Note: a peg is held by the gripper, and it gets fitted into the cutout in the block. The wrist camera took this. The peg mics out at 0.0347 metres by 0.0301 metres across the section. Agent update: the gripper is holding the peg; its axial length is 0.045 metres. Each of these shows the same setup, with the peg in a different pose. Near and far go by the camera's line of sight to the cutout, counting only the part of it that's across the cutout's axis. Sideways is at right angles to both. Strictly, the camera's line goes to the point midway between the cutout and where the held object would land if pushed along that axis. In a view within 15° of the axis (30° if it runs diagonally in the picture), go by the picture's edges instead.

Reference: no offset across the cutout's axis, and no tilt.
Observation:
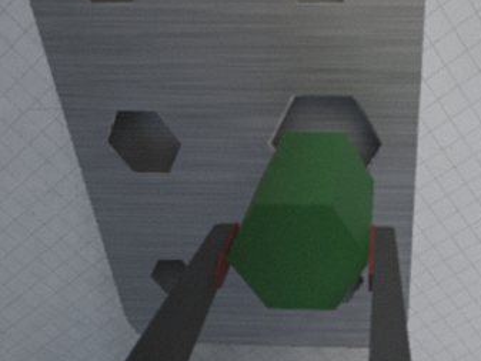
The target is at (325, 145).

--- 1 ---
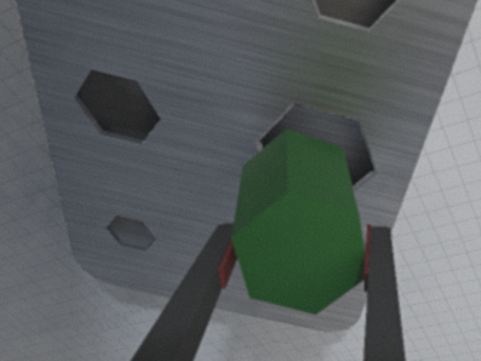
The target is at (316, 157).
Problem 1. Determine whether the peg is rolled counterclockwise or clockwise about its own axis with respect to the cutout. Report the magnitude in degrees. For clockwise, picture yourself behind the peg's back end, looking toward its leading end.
9° clockwise
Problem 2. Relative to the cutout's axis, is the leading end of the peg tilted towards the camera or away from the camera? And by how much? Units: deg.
18° away
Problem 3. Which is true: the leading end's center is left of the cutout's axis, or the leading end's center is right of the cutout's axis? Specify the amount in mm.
3.4 mm left
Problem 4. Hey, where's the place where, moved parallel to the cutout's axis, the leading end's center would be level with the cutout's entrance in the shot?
(306, 156)
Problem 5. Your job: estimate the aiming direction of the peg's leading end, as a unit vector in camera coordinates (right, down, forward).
[-0.11, -0.53, 0.84]
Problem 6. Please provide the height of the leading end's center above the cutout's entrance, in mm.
14.1

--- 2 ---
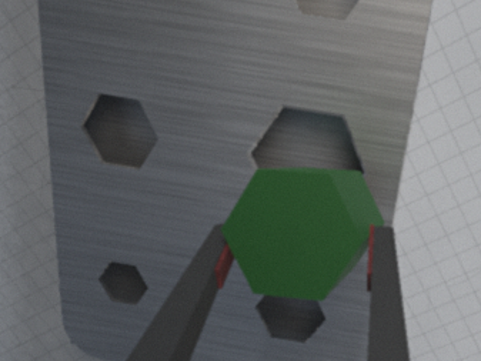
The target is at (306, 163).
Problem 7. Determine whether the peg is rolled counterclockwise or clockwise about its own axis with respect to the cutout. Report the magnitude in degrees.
6° counterclockwise
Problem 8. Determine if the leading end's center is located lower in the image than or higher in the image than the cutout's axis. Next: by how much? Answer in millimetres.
13.4 mm lower
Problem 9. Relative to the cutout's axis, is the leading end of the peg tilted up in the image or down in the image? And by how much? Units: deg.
12° down
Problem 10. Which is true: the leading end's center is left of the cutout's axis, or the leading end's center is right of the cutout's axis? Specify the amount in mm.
9.8 mm right
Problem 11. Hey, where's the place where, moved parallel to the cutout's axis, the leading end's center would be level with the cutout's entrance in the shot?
(336, 203)
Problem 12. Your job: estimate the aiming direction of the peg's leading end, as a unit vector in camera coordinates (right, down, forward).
[0.16, -0.18, 0.97]
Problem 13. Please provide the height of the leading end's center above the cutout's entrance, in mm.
15.5

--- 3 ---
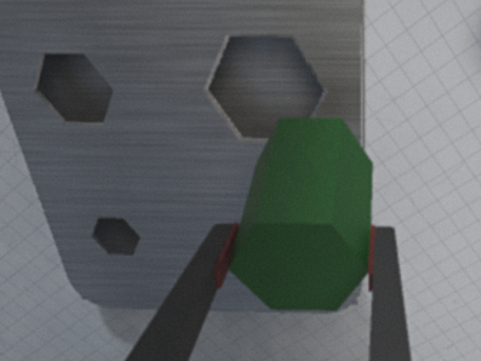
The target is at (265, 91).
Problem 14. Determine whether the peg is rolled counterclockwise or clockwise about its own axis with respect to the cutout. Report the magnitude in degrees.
0°
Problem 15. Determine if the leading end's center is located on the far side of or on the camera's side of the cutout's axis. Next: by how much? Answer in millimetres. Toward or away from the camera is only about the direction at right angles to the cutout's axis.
3.4 mm to the far side
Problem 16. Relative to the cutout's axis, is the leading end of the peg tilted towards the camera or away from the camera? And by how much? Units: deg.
10° towards
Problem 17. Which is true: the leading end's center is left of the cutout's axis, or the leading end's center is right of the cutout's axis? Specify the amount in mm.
22.0 mm right
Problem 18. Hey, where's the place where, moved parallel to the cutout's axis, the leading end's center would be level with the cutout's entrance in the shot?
(323, 129)
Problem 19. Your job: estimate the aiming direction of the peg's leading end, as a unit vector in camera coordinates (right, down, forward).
[0.03, -0.72, 0.69]
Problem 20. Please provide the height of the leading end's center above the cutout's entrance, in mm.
27.0

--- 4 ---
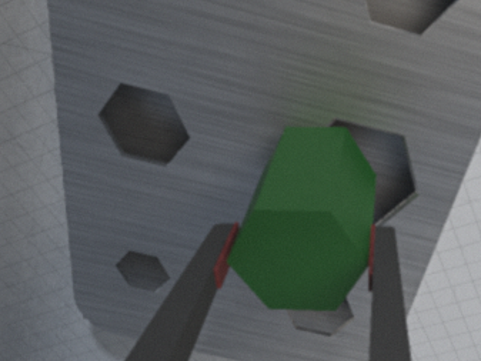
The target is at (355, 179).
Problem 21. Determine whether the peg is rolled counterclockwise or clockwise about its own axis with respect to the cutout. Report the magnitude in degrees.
15° counterclockwise
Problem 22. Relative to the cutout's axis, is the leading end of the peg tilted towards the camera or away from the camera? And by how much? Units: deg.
0°
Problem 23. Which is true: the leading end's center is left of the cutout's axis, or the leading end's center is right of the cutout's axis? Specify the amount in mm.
11.0 mm left
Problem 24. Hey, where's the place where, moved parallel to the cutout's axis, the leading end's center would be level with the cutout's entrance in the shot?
(319, 173)
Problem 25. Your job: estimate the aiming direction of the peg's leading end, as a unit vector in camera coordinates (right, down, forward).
[0.06, -0.62, 0.78]
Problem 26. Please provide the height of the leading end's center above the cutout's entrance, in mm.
0.5

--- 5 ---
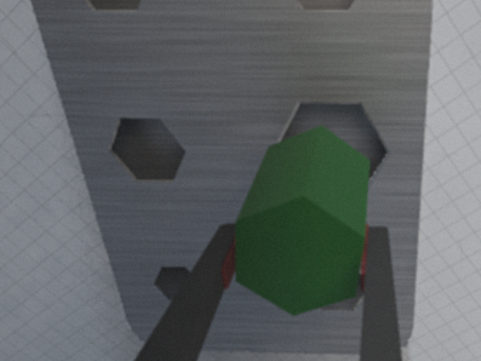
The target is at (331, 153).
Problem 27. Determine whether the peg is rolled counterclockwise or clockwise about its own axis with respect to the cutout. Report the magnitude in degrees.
22° counterclockwise
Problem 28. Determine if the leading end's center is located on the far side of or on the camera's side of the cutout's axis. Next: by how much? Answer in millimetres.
0.9 mm to the camera's side
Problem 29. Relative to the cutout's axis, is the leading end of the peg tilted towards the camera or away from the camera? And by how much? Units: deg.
0°
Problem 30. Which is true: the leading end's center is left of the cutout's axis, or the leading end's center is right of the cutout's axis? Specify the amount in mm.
2.6 mm left
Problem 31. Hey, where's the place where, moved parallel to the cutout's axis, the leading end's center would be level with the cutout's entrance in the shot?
(324, 148)
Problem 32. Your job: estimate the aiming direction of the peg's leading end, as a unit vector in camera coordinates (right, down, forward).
[0.04, -0.56, 0.82]
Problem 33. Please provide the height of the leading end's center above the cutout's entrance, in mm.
24.2

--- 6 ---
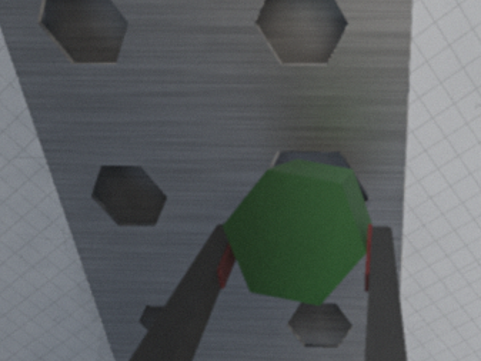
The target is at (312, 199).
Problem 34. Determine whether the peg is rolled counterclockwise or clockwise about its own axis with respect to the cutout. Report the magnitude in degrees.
10° clockwise
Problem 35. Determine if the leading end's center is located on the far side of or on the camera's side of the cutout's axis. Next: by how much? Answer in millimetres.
5.4 mm to the camera's side
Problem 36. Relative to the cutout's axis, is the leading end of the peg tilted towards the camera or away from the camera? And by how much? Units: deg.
20° away
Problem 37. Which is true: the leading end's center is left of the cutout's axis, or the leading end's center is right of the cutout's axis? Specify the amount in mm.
2.5 mm right
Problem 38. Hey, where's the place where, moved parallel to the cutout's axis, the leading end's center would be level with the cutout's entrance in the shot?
(322, 187)
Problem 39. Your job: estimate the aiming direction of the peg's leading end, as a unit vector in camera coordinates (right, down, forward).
[0.05, -0.24, 0.97]
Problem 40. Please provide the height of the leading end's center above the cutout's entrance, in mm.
17.0

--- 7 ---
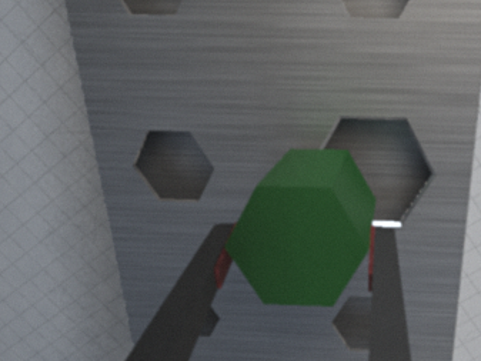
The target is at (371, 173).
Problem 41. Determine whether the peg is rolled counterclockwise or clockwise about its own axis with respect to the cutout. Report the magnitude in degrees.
1° counterclockwise
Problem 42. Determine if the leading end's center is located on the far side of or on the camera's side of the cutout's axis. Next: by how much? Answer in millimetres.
9.6 mm to the far side
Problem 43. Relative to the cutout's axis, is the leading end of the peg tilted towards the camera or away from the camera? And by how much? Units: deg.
4° away
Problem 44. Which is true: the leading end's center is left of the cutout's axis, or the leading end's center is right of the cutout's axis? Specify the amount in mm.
13.3 mm left
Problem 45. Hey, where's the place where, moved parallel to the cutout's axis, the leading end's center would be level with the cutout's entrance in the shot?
(323, 189)
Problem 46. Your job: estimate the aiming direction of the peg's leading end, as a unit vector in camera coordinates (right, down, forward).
[0.06, -0.39, 0.92]
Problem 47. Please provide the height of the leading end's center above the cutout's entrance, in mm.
7.7
